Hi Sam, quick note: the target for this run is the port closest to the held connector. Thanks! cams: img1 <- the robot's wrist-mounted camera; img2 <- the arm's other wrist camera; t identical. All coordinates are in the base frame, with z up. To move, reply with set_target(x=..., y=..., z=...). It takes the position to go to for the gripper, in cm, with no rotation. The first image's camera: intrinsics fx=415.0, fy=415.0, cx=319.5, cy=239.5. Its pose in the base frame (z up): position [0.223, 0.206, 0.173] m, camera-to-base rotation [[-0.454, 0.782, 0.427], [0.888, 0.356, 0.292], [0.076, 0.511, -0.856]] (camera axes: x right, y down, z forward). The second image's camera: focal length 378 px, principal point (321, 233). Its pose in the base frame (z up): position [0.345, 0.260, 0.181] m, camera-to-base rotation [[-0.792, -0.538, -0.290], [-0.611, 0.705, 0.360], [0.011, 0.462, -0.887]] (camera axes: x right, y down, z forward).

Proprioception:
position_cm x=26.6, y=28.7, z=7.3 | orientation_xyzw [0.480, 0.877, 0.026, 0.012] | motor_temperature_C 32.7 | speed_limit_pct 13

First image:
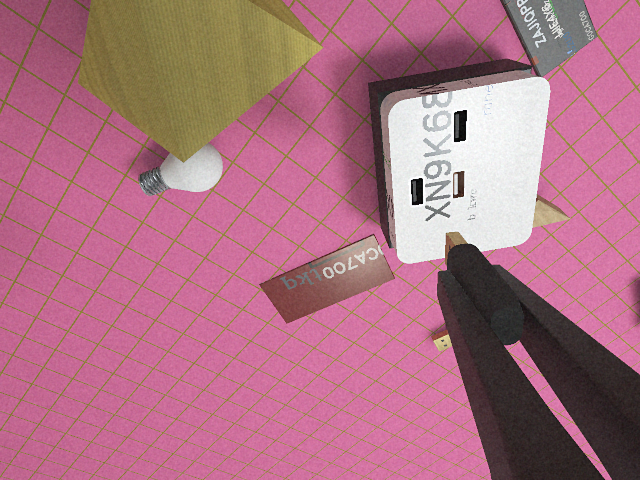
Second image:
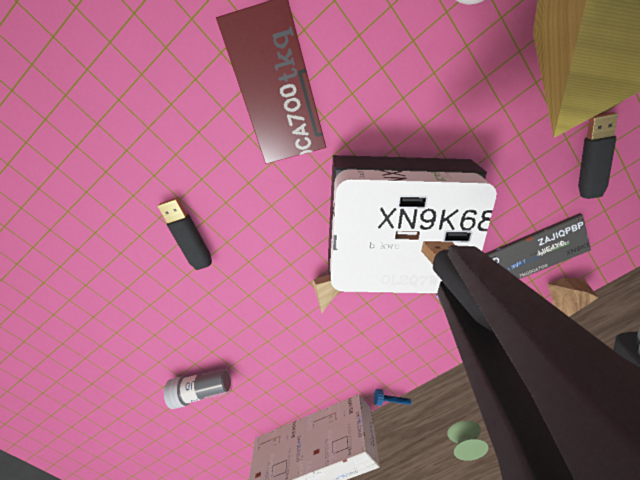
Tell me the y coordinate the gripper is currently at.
28.7

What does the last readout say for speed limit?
13%

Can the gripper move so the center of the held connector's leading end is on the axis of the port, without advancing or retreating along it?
set_target(x=26.5, y=28.7, z=7.3)

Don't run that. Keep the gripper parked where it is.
set_target(x=26.6, y=28.7, z=7.3)
